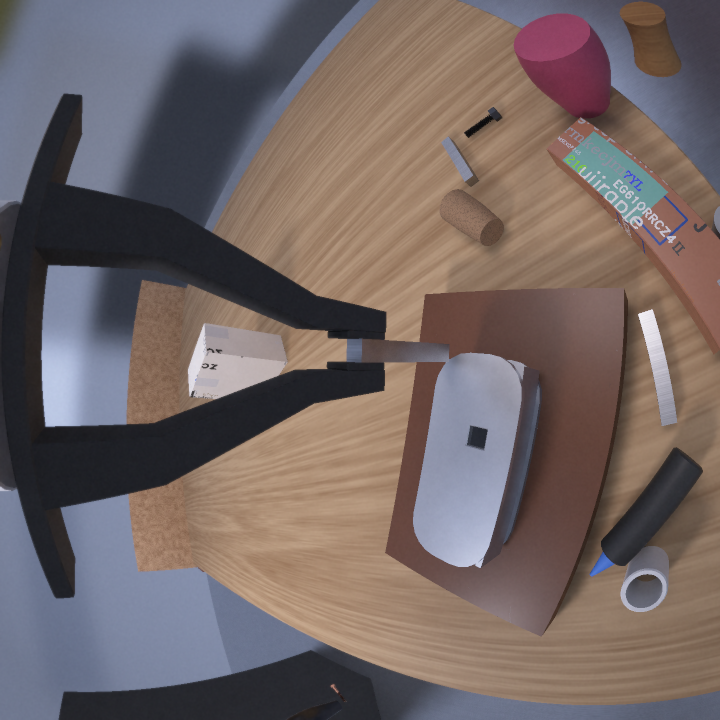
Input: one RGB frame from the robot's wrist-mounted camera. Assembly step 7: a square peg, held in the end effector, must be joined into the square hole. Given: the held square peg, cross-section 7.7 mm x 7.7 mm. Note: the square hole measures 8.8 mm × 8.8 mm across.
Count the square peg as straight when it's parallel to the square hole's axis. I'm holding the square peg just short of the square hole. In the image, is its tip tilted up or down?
Up
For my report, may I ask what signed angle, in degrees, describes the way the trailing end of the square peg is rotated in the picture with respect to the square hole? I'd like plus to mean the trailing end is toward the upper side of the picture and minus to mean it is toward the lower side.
-6.3°
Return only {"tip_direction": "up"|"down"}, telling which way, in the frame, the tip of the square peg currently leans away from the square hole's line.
{"tip_direction": "up"}
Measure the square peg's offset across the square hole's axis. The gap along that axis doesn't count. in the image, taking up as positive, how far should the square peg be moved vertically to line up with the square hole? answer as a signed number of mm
-35.8 mm
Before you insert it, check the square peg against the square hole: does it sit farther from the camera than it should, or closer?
Farther
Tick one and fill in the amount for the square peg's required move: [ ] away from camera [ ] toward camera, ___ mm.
Toward camera, 16.3 mm
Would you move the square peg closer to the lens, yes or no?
Yes
